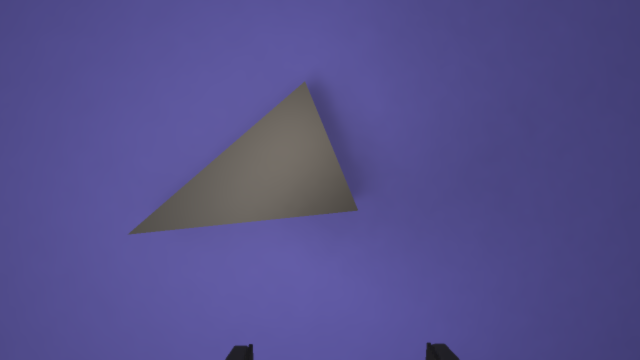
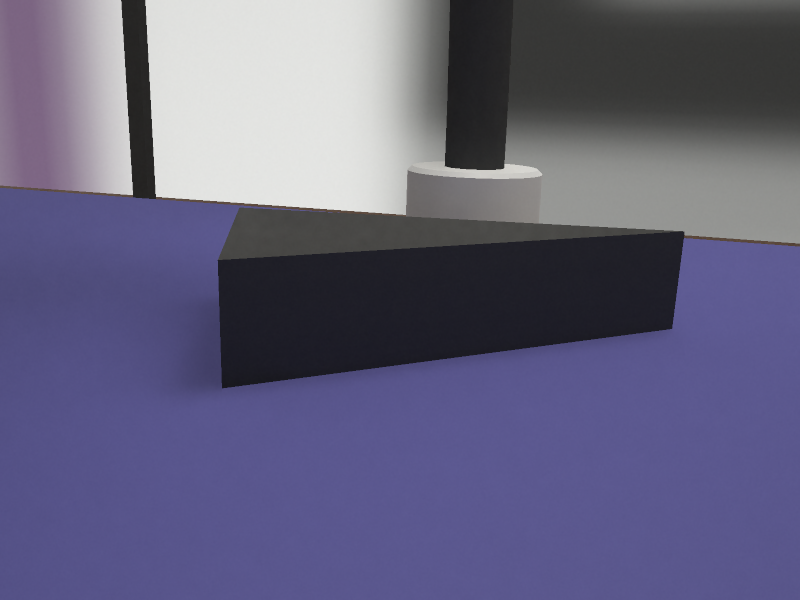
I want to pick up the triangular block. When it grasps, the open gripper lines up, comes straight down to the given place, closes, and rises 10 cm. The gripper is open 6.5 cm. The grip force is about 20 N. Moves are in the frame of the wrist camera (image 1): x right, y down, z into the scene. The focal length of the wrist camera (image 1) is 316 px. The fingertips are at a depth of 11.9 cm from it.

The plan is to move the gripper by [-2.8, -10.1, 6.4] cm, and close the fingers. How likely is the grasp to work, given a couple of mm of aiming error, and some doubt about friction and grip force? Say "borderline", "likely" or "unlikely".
borderline

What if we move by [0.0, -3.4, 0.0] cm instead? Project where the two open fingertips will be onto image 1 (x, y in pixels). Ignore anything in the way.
[253, 267] and [425, 266]

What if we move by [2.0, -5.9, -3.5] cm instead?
[300, 209] and [542, 209]
